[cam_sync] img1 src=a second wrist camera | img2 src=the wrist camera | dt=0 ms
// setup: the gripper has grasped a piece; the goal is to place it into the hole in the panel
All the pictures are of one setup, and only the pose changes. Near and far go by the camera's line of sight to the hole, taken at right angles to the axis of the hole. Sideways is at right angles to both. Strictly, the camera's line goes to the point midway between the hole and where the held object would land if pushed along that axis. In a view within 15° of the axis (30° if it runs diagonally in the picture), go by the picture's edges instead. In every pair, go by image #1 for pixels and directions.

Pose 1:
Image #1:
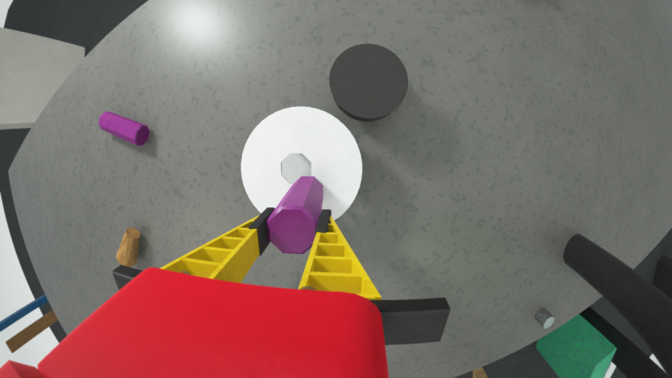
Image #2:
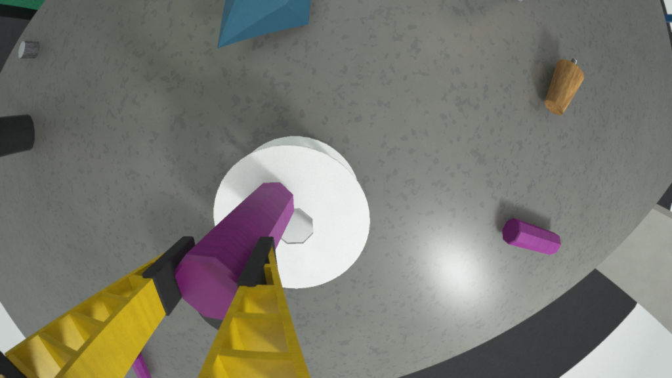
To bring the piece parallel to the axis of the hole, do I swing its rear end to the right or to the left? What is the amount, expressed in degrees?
4° left
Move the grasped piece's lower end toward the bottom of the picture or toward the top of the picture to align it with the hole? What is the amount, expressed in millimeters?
16.7 mm up
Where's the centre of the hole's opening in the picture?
x=295, y=168
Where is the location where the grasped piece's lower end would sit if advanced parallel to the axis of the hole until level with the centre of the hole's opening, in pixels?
x=308, y=190
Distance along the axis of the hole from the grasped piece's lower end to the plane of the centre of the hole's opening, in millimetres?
1.7 mm

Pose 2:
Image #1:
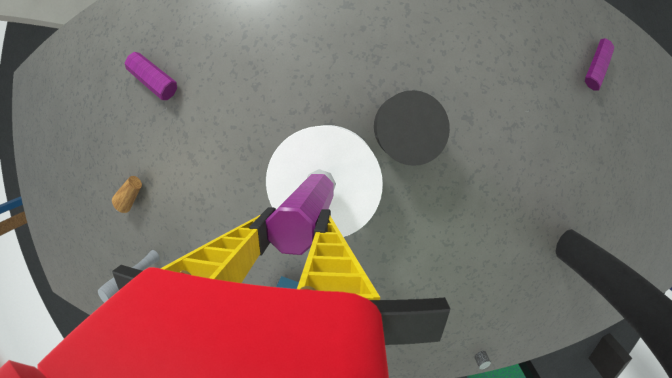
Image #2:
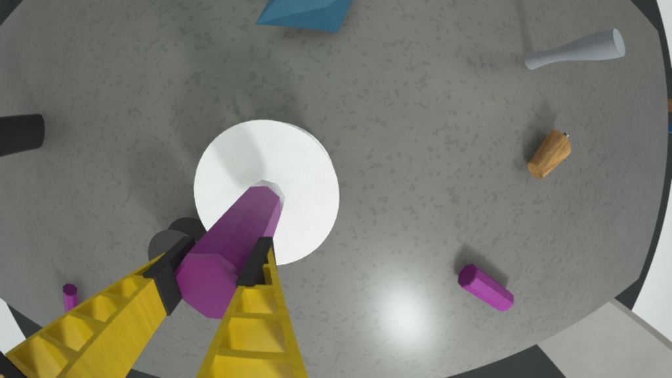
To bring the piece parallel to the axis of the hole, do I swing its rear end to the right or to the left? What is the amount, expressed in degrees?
2° right
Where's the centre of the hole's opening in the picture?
x=320, y=184
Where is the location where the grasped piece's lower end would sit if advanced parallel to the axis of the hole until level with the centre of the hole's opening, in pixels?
x=320, y=184
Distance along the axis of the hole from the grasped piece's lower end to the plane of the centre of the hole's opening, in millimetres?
13.3 mm

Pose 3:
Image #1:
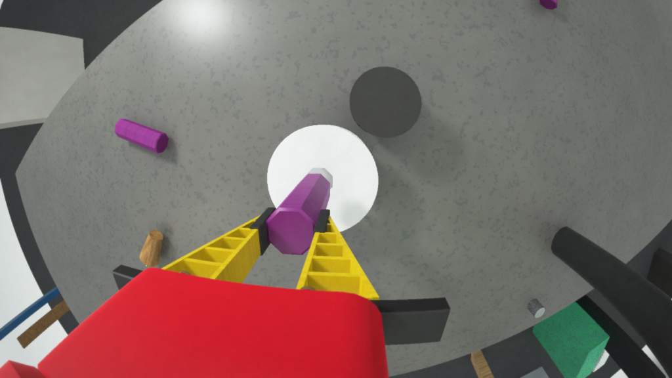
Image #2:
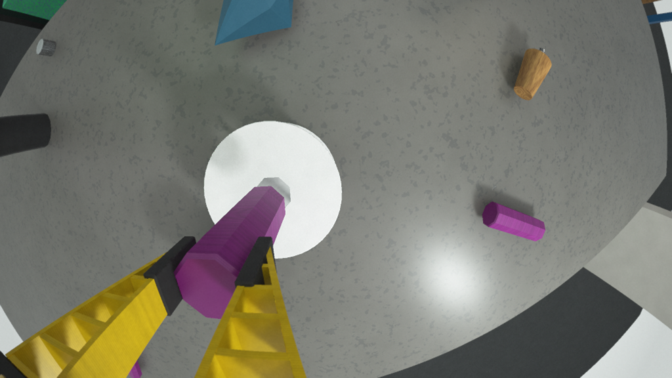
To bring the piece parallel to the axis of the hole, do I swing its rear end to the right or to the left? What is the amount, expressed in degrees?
0°
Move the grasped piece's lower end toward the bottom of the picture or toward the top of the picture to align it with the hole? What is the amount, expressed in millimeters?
0.0 mm
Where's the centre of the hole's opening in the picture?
x=318, y=181
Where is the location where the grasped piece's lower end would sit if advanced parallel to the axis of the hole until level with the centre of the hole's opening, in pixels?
x=318, y=181
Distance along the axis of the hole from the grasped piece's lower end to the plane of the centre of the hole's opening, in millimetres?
24.2 mm
